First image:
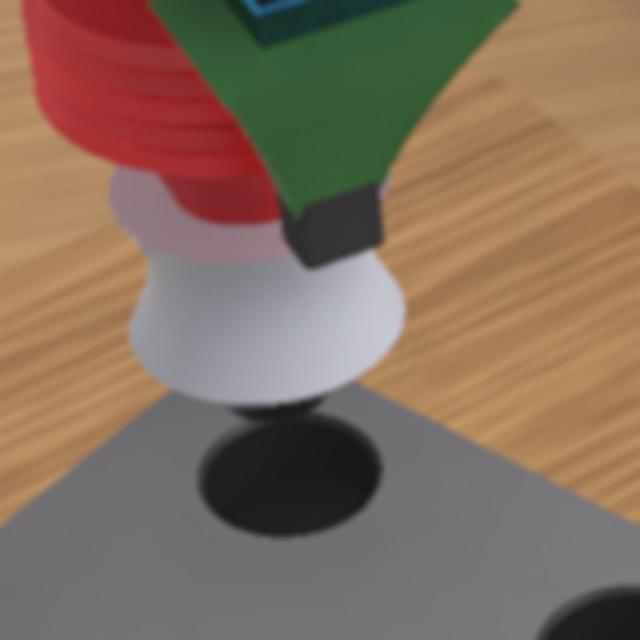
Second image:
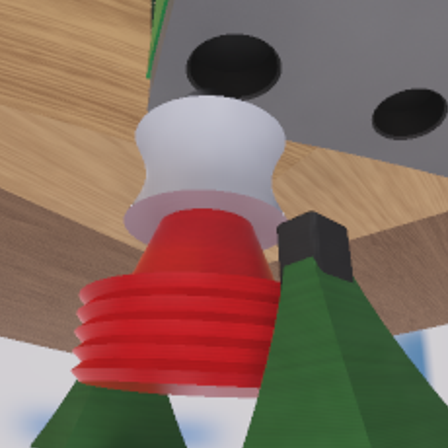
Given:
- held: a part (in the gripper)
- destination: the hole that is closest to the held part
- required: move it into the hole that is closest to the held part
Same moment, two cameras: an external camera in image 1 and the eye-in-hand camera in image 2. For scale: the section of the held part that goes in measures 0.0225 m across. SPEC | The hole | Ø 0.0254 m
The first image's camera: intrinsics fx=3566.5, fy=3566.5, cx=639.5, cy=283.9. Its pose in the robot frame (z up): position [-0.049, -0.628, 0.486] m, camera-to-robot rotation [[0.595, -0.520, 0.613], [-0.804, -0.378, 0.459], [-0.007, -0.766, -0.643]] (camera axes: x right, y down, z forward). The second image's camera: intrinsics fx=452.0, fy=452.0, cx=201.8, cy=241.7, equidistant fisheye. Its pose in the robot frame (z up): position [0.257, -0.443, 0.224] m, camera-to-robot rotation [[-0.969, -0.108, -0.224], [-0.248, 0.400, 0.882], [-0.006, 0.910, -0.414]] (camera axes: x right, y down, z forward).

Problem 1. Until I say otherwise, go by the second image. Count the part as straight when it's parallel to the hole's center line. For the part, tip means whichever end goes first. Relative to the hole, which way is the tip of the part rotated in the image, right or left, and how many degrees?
Right, 3 degrees

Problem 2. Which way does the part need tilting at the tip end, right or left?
Left

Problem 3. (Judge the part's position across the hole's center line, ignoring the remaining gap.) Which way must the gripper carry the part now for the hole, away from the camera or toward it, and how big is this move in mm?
Toward the camera, 4.2 mm.

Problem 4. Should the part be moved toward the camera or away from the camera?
toward the camera

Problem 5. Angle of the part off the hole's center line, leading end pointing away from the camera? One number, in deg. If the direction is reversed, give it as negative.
-3

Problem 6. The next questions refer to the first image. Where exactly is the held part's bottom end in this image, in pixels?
(275, 385)

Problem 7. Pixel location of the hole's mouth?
(290, 473)

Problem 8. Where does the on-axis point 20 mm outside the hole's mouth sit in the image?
(280, 370)

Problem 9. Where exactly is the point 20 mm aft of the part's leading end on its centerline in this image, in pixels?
(262, 275)

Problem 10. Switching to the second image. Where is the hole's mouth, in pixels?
(233, 70)

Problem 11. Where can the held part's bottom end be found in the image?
(212, 107)

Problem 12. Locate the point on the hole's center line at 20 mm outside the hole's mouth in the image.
(236, 123)

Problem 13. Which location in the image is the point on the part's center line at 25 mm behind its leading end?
(208, 185)

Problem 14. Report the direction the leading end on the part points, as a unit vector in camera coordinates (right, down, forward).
[0.05, -0.93, 0.37]

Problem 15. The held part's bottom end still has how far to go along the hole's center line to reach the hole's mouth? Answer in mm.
10.6 mm

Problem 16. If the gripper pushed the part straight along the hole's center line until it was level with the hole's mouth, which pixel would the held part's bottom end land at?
(211, 81)

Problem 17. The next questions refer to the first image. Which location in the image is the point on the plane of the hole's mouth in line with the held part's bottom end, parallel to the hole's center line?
(281, 438)

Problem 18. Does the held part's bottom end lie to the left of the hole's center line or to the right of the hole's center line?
left

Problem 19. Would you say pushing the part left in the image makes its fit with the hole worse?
Yes
